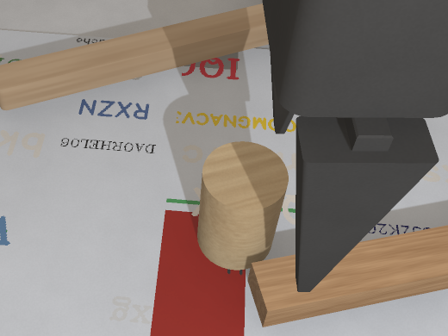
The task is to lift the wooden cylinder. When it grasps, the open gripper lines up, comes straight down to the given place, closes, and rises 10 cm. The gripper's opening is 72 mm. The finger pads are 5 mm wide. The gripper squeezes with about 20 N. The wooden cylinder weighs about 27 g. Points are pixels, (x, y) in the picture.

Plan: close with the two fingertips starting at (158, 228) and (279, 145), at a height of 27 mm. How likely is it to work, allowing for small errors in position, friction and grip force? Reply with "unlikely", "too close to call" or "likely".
too close to call
